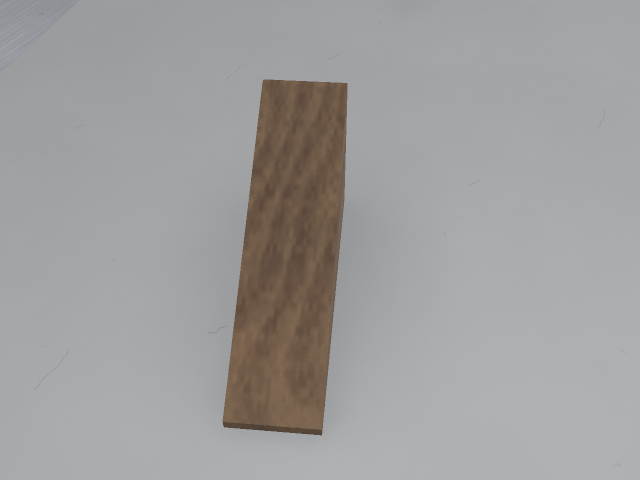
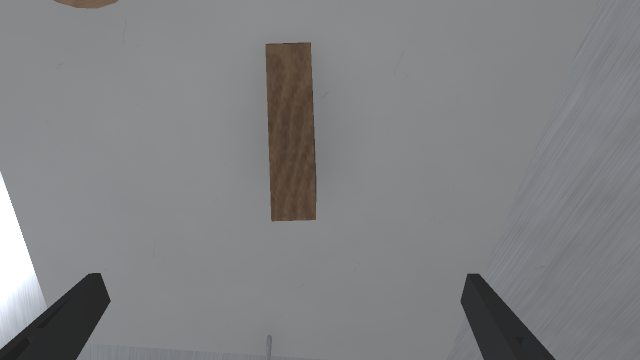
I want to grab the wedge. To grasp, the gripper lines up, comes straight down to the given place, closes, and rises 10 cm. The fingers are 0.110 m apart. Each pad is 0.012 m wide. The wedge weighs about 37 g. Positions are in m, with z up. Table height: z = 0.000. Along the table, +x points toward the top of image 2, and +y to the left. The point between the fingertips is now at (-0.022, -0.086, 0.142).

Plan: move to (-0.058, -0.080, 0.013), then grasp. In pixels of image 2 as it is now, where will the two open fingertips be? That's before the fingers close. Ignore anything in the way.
(211, 185) and (376, 185)

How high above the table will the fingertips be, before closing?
0.013 m

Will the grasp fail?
No.

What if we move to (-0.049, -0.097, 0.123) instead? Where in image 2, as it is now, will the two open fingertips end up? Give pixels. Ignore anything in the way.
(177, 304) and (460, 304)
